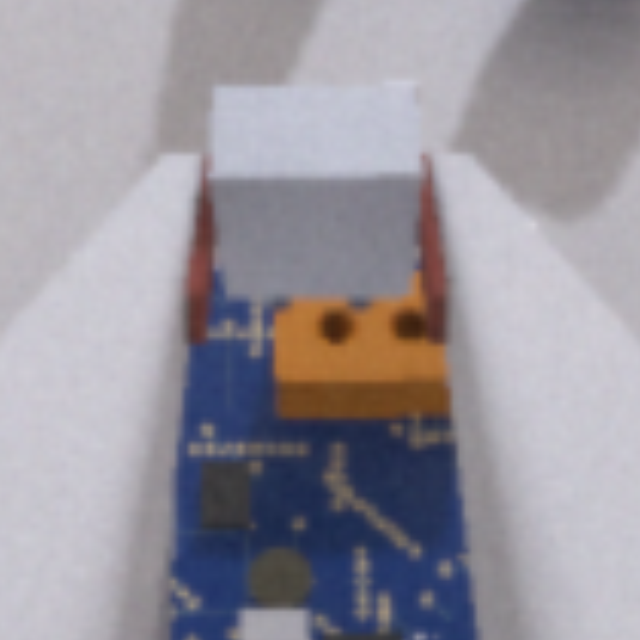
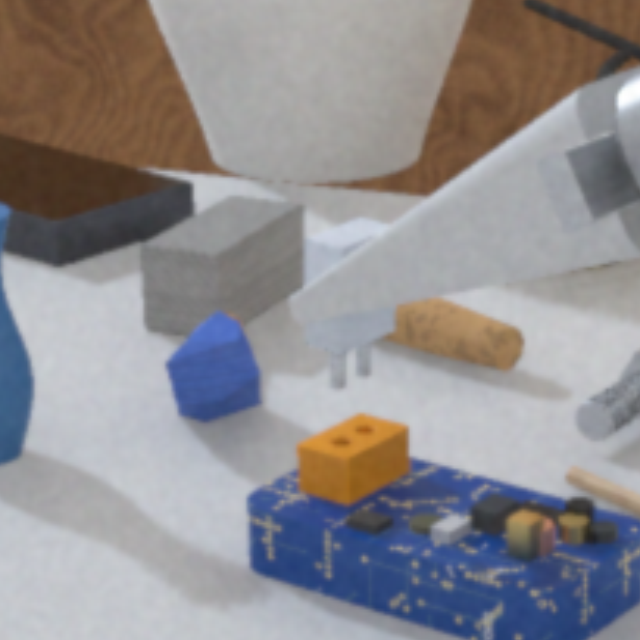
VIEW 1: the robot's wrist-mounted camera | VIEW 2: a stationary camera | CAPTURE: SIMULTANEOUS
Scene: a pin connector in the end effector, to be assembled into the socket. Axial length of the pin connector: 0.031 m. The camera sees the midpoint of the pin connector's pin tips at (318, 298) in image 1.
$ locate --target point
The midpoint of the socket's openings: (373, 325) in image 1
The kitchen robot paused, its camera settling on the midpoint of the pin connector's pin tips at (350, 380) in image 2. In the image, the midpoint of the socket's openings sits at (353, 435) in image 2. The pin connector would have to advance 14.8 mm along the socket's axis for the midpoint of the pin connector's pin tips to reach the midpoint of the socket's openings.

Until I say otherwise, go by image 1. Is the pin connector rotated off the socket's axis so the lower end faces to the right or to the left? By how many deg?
0°
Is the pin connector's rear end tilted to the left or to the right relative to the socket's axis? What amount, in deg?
0°
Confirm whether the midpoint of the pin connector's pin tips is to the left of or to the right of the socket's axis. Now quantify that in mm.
Left, 5.7 mm
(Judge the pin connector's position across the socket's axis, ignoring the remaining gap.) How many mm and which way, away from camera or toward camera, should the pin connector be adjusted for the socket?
4.6 mm away from the camera.
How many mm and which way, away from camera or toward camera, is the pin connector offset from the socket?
4.6 mm toward the camera.
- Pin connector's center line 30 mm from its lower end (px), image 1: (315, 137)
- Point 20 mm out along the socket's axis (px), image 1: (379, 233)
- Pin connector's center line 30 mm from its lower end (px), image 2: (351, 238)
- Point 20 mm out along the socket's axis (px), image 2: (351, 343)
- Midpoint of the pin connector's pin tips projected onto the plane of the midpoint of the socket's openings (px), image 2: (352, 449)
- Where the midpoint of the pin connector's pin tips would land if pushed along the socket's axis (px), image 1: (319, 362)
